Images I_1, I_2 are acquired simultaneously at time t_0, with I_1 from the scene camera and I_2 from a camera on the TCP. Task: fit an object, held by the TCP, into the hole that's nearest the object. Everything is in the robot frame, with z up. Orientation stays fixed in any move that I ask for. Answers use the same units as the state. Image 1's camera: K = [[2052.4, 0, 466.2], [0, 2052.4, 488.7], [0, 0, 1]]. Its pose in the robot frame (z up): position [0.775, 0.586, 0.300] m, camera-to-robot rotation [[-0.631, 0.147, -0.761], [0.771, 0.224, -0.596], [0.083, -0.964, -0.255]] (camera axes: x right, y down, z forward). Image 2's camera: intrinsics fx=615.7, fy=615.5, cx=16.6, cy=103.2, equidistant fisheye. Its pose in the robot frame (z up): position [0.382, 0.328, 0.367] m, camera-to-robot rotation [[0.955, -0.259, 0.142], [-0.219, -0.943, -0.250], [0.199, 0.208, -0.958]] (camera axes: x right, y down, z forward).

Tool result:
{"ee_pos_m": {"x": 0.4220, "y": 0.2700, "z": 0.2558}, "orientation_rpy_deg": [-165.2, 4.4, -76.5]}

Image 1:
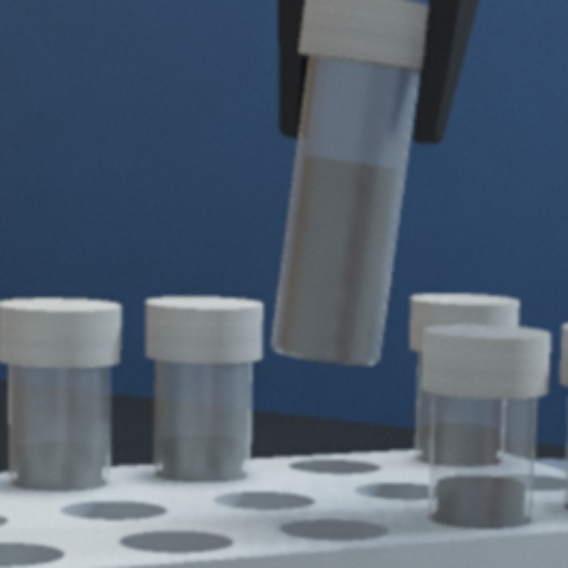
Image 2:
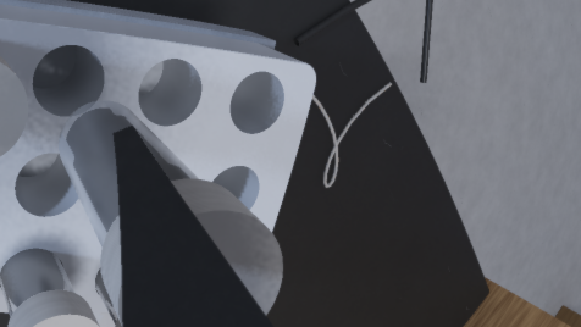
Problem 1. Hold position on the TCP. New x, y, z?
{"x": 0.4220, "y": 0.2700, "z": 0.2558}
